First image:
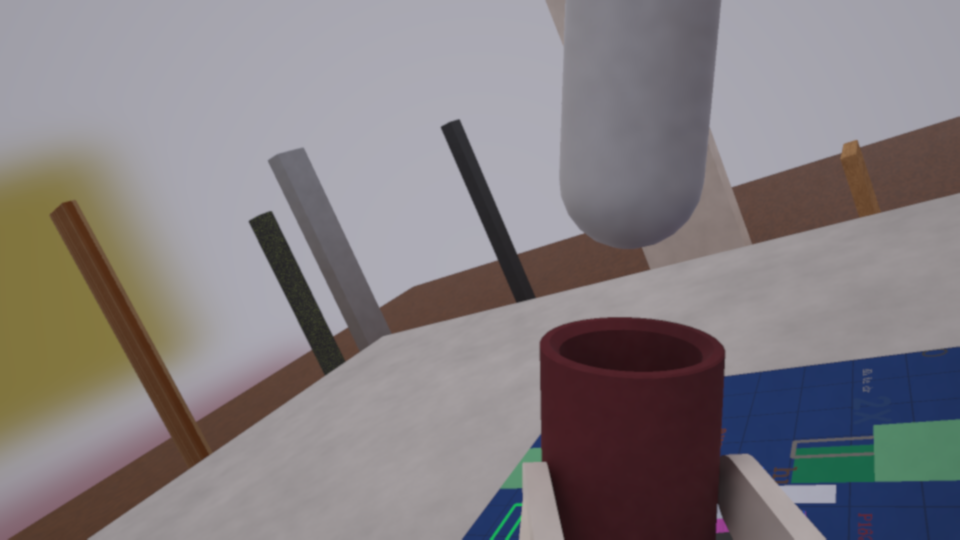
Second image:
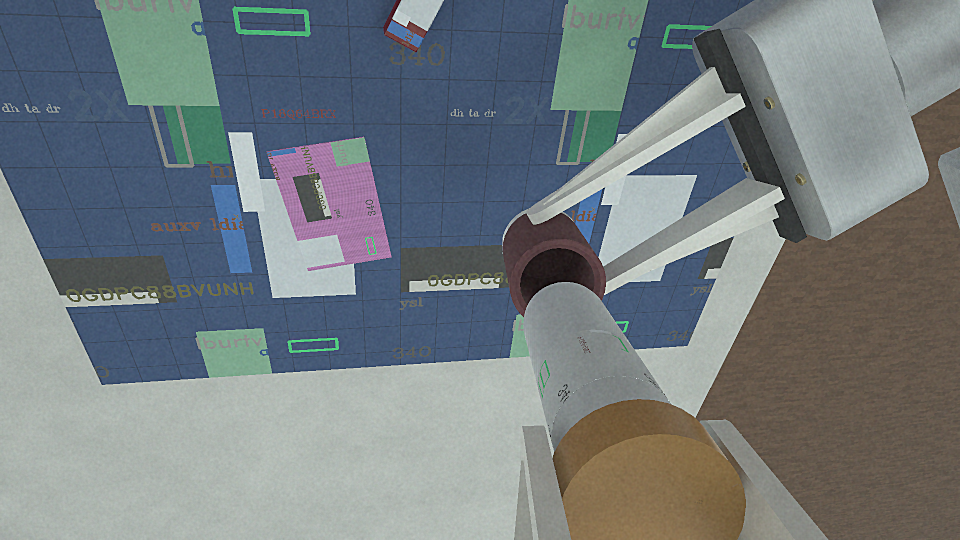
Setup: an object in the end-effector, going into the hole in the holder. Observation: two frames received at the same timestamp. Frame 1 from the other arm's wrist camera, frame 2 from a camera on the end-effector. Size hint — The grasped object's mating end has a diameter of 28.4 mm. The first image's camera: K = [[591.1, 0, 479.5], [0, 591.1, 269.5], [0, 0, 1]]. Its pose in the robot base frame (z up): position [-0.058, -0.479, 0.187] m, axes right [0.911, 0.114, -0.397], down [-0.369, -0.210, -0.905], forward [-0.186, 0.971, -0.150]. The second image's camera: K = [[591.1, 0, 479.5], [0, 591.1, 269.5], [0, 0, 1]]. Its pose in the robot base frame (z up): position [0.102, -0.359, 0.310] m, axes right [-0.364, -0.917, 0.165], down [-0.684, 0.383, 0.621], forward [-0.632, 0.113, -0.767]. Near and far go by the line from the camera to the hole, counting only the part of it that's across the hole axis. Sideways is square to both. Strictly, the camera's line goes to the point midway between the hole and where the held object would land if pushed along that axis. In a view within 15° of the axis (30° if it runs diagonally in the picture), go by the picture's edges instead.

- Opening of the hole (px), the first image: (629,342)
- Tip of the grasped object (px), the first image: (625,246)
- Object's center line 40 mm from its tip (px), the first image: (638,42)
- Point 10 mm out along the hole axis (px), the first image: (629,295)
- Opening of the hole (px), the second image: (558,285)
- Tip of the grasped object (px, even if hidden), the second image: (559,310)
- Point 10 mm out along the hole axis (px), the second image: (562,295)
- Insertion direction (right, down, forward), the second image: [-0.02, -0.33, 0.94]
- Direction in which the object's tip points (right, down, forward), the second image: [-0.03, -0.28, 0.96]
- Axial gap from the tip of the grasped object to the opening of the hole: 19.9 mm
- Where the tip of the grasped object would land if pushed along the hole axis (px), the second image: (551,290)
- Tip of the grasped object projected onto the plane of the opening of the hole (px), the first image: (624,337)
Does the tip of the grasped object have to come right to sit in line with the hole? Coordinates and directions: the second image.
Yes
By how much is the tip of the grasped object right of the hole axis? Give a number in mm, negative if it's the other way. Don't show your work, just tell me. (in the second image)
-2.9
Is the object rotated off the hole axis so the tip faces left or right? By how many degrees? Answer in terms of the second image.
Left, 1°
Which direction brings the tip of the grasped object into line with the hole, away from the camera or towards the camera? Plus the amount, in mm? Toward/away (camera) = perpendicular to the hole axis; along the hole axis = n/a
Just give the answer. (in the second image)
Towards, 0.7 mm
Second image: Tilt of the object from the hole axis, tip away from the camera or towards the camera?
Away
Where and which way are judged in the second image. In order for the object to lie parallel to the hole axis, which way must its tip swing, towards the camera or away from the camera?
Towards
